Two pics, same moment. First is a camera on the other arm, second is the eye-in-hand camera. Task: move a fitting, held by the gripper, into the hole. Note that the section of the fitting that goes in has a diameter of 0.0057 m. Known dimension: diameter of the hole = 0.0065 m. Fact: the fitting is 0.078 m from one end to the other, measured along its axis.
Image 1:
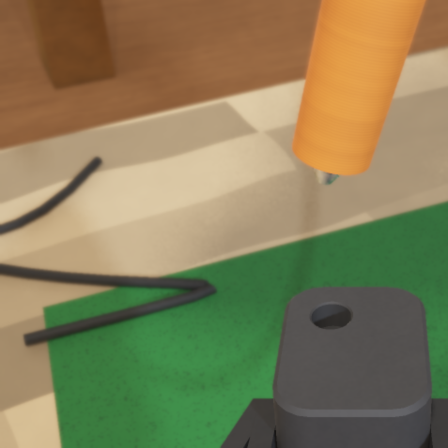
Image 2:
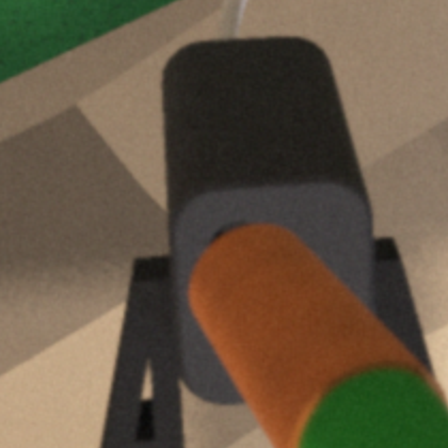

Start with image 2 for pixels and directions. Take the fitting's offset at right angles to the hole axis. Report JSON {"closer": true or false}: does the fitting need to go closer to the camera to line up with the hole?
{"closer": false}
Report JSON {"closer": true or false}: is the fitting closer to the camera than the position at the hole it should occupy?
{"closer": true}
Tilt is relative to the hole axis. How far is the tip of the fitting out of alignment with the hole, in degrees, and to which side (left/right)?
15.1 degrees, left
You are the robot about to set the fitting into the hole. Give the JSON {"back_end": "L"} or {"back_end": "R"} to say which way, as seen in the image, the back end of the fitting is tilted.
{"back_end": "R"}
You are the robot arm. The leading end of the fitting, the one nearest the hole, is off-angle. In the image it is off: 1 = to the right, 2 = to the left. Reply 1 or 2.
2
